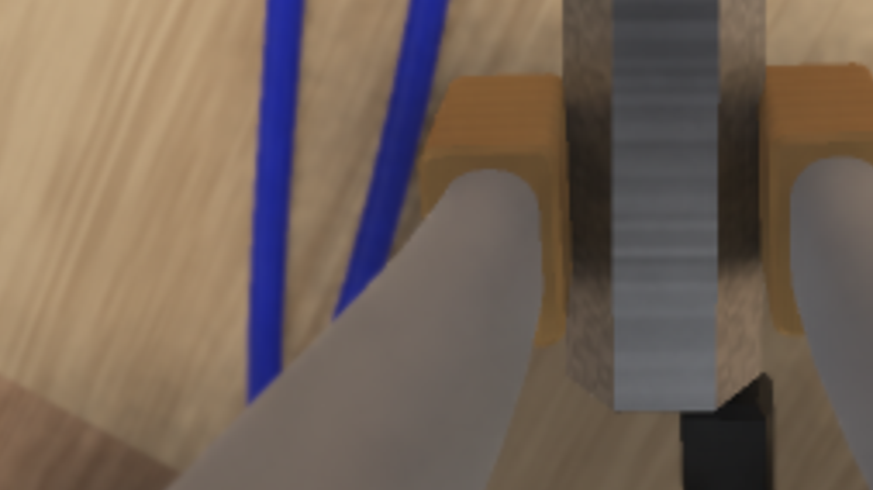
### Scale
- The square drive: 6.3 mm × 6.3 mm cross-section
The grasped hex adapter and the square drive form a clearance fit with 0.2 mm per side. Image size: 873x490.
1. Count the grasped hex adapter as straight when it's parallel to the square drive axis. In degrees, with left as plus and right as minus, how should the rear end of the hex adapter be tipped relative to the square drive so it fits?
+2°
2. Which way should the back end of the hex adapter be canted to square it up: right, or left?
It should be canted left.
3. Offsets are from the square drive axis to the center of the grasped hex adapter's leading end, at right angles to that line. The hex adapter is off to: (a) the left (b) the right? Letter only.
a
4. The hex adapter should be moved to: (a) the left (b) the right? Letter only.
b
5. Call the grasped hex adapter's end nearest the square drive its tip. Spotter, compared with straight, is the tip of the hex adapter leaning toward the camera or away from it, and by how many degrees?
Toward the camera, 5°
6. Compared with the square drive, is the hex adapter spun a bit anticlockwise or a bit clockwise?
anticlockwise
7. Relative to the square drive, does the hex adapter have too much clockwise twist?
No.
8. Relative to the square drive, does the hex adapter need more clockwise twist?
Yes.
